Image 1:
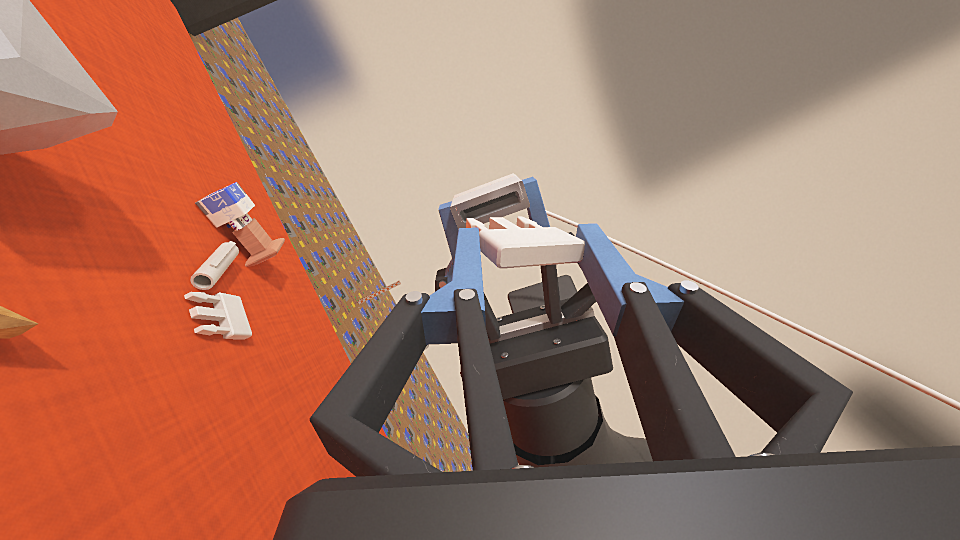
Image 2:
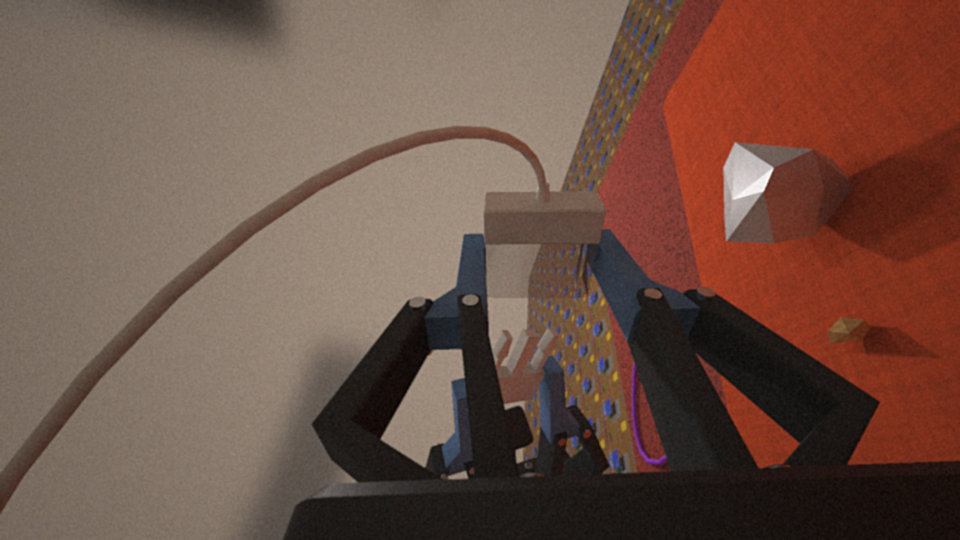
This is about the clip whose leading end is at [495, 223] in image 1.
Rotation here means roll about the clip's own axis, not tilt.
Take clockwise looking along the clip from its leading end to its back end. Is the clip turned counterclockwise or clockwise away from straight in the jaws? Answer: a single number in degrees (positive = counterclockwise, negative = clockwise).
5

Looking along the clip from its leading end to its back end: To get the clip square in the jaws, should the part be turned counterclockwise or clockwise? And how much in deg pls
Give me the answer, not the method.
5° clockwise

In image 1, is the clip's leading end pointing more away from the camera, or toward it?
Away

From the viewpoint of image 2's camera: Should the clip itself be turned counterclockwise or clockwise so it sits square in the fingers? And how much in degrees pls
5° clockwise
